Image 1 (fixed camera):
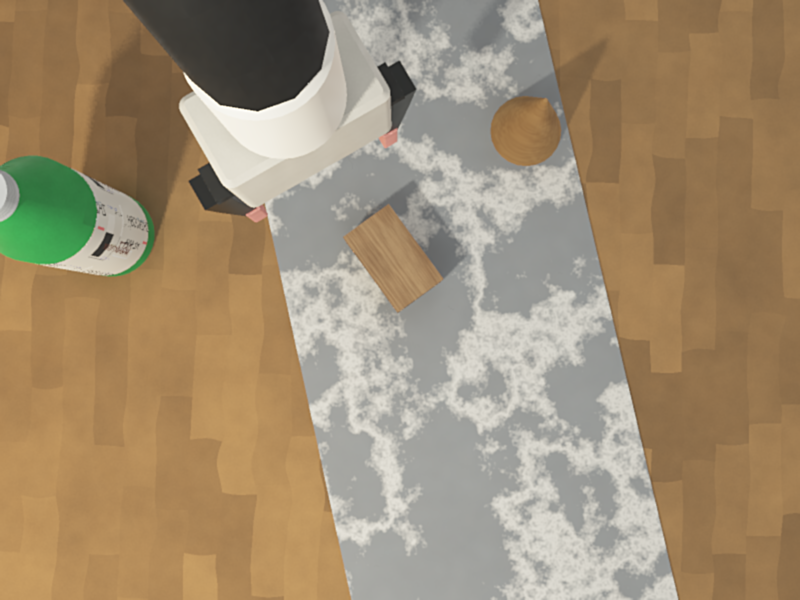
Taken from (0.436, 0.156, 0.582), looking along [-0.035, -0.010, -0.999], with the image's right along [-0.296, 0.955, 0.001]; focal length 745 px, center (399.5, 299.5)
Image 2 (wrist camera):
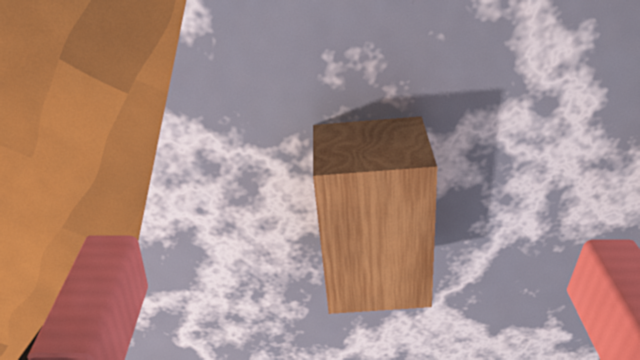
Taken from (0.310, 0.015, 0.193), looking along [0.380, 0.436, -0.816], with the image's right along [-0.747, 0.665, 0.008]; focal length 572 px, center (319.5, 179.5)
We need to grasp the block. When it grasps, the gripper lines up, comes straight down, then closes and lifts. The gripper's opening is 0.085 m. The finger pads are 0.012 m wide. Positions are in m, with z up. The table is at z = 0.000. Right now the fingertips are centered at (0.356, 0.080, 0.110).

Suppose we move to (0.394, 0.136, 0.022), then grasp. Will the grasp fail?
No

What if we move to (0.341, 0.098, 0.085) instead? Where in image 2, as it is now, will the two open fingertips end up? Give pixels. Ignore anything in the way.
(270, 197) and (626, 201)

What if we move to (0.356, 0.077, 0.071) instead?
(174, 147) and (511, 150)
